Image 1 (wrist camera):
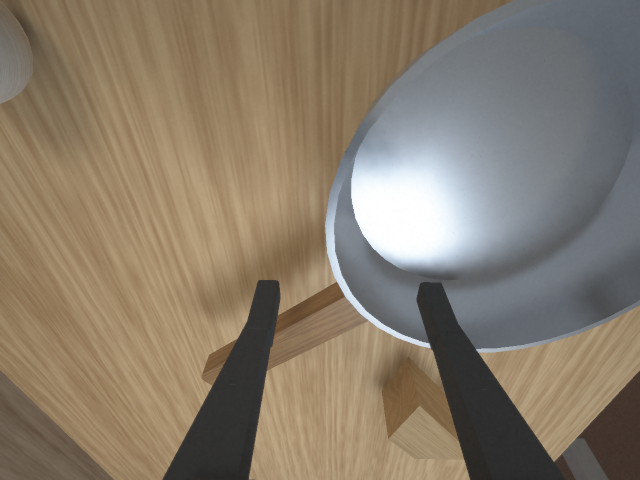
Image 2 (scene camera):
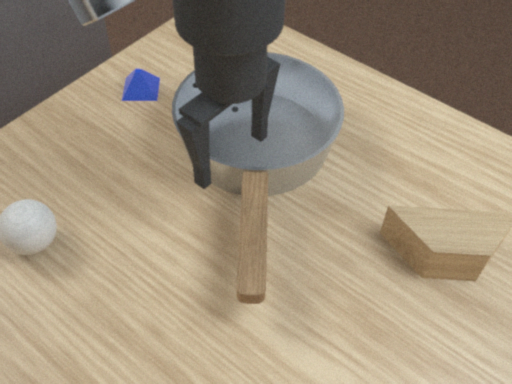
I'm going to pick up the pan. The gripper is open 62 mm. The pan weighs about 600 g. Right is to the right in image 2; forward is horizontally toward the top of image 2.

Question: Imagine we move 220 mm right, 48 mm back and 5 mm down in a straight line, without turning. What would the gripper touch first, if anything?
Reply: Nothing
